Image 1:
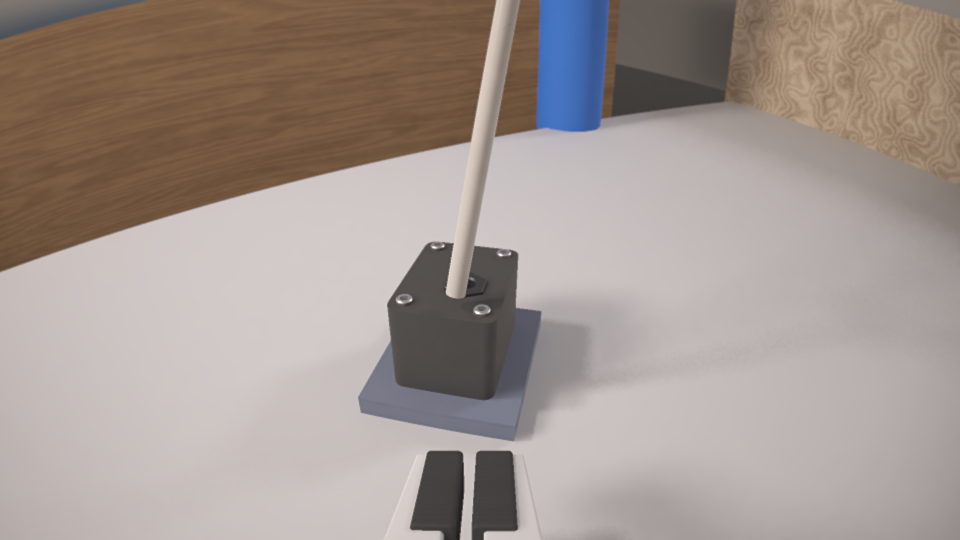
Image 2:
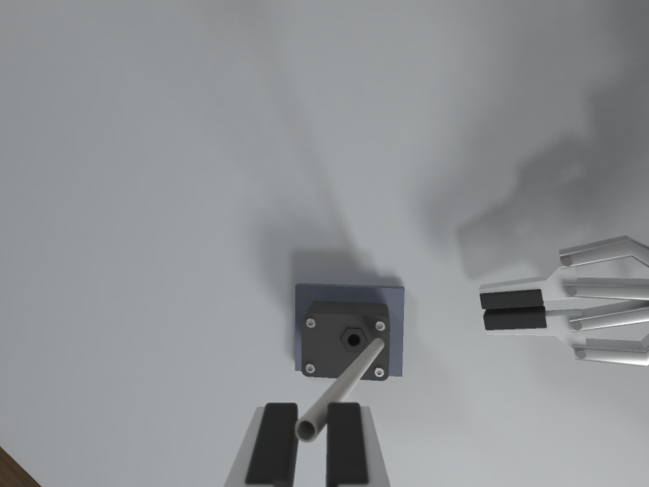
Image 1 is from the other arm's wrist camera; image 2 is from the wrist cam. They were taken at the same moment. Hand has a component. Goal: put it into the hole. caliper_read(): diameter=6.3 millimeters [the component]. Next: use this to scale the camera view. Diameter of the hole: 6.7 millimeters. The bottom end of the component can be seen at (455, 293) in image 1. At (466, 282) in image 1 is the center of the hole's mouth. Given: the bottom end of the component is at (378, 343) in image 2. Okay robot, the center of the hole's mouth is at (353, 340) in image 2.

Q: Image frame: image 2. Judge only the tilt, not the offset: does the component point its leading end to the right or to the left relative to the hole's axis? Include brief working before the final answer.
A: Leading end at (378, 343)
50 mm back along its center line: (363, 361)
If it were straight, that would be at (379, 378)
The difference has a component of 16.5 px to the left
At about 2.27 px/mm, that's 16.5 / 2.27 = 7.3 mm
Its tail end leans asin(7.3 / 50) = 8° that way, so its leading end points to the right
Answer: Right

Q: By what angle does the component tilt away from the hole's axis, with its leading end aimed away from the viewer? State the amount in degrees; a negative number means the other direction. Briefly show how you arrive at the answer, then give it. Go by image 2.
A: Leading end at (378, 343)
50 mm back along its center line: (363, 361)
If it were straight, that would be at (379, 378)
The difference has a component of 14.1 px toward the viewer
At about 2.19 px/mm, that's 14.1 / 2.19 = 6.4 mm
Its tail end leans asin(6.4 / 50) = 7° that way, so its leading end points away from the viewer
Answer: 7
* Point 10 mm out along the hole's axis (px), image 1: (465, 257)
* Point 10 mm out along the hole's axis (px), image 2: (352, 345)
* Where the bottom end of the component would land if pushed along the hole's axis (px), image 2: (378, 341)
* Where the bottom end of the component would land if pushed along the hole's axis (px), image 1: (455, 304)

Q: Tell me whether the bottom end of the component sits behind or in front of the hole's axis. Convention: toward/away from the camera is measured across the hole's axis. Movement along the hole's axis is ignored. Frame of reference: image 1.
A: In front
